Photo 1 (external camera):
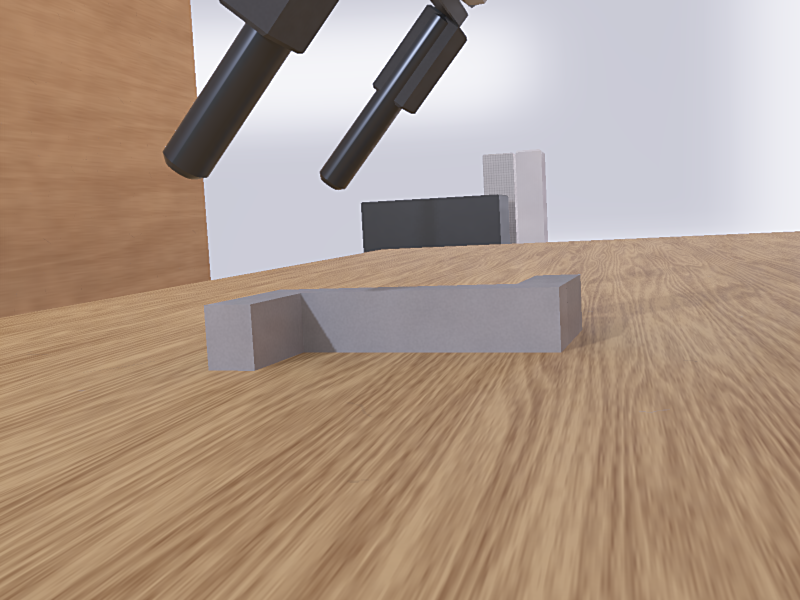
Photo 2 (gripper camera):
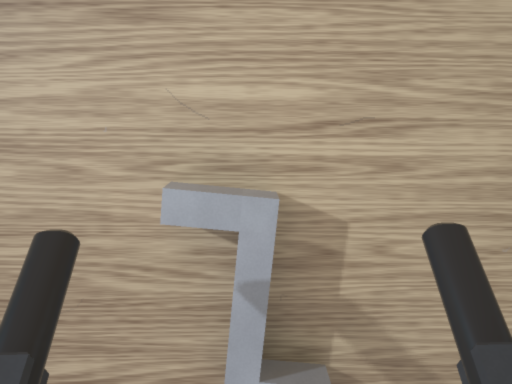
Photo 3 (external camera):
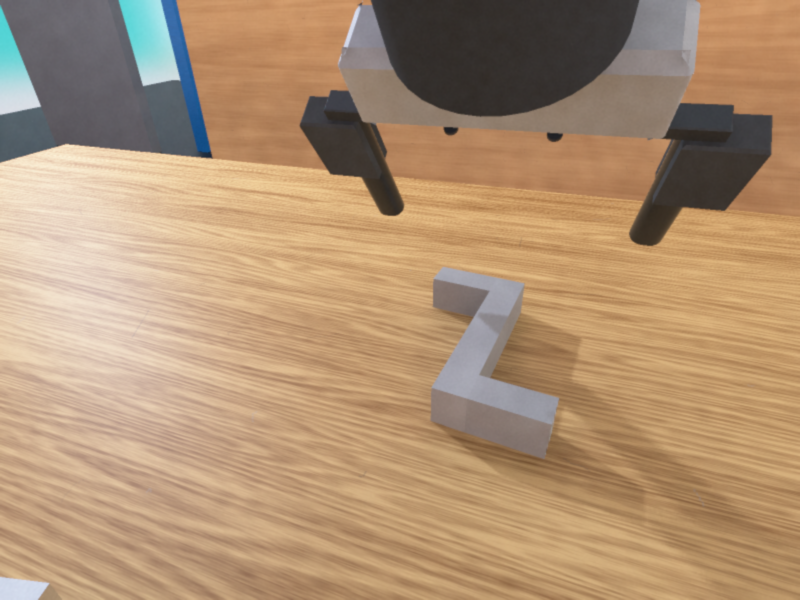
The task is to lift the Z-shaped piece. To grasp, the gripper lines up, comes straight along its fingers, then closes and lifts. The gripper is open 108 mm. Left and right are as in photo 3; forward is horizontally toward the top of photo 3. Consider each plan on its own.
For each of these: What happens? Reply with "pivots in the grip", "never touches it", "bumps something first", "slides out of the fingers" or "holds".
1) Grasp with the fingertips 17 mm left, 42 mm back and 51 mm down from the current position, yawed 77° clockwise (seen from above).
bumps something first
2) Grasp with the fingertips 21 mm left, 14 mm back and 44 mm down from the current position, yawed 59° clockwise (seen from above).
bumps something first
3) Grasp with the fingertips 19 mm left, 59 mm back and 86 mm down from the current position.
bumps something first
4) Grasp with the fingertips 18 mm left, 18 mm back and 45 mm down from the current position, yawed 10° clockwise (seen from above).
holds
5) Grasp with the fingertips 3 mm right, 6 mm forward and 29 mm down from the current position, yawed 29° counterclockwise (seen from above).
never touches it
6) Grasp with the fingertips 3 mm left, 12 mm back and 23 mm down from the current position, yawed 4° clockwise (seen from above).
never touches it
